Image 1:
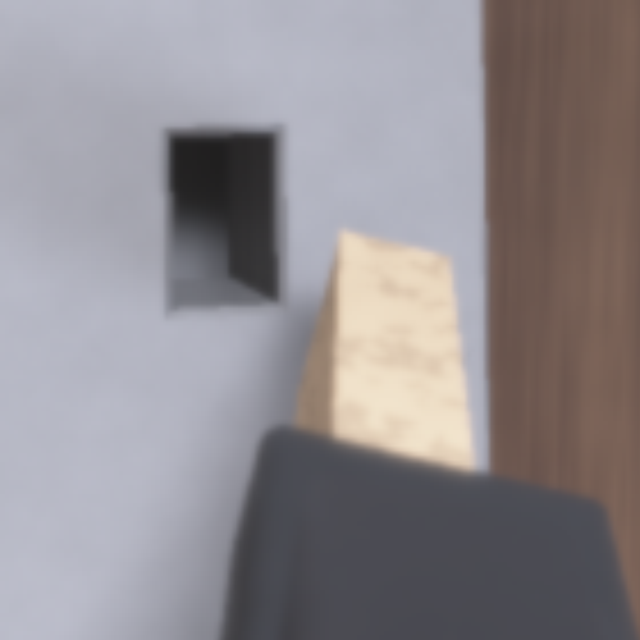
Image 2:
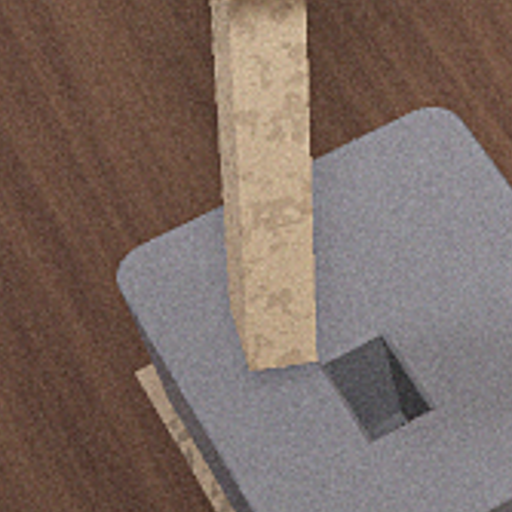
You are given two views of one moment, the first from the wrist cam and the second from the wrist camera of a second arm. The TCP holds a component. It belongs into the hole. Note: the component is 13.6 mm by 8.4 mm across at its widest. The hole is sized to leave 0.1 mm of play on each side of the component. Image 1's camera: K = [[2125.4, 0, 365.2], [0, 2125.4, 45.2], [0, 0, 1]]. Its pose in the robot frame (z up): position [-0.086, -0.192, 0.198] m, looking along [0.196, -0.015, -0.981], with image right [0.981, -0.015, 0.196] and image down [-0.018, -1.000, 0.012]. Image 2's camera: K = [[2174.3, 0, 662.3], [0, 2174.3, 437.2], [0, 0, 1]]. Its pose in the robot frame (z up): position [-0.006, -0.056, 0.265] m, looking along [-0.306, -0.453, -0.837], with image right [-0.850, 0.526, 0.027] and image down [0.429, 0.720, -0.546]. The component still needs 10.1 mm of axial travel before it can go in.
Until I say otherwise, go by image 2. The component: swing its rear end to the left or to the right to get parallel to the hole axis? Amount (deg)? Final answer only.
left, 12°

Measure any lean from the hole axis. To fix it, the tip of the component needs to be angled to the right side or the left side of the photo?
It needs to be angled to the right side.

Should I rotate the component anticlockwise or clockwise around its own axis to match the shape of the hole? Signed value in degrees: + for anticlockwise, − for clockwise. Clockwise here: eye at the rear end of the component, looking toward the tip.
13

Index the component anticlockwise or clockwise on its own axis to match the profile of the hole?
anticlockwise

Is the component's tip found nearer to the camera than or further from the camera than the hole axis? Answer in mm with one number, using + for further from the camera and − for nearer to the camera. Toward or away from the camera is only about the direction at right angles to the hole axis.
5.2

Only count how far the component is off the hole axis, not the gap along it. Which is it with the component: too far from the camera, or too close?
Too far from the camera, 5.2 mm.

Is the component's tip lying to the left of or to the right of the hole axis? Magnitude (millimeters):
left, 10.6 mm

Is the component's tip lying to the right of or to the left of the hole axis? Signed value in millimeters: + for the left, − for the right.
10.6

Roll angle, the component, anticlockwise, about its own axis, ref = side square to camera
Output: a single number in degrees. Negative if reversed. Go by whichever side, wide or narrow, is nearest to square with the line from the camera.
9

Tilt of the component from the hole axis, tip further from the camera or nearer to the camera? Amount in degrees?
nearer, 16°
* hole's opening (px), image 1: (226,221)
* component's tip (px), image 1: (372,326)
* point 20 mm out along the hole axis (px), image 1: (284,246)
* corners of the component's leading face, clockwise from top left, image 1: (340,230), (449,256), (403,419), (297,394)
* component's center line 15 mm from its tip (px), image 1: (373,403)
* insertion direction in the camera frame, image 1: [-0.27, -0.01, 0.96]
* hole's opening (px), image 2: (375,384)
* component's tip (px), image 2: (272,333)
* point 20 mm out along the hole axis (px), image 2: (351,296)
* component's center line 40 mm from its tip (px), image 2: (259,57)
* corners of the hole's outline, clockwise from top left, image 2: (322,361), (380,331), (430,406), (371,437)
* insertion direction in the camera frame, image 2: [0.04, 0.51, 0.86]
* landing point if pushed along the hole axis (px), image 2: (287,376)
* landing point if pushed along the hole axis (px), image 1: (338,308)

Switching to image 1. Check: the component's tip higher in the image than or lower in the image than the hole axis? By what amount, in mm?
lower, 7.3 mm

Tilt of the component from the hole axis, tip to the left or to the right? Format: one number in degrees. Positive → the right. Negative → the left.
15

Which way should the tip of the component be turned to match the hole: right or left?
Left
